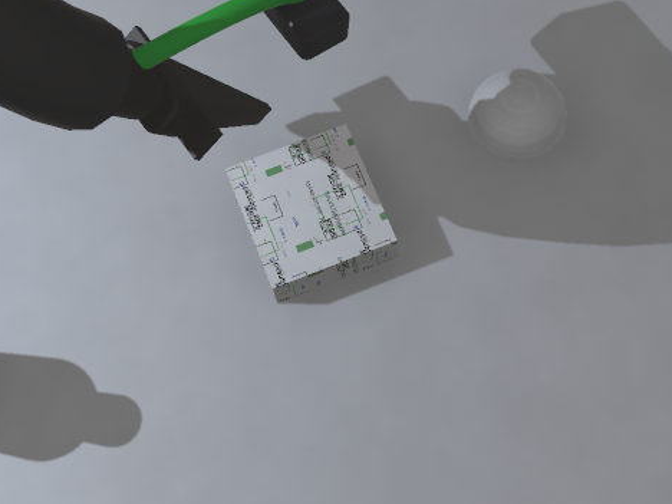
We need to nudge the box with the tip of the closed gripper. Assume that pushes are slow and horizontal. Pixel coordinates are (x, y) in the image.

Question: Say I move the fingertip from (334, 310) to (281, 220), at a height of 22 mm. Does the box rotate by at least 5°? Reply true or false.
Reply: true
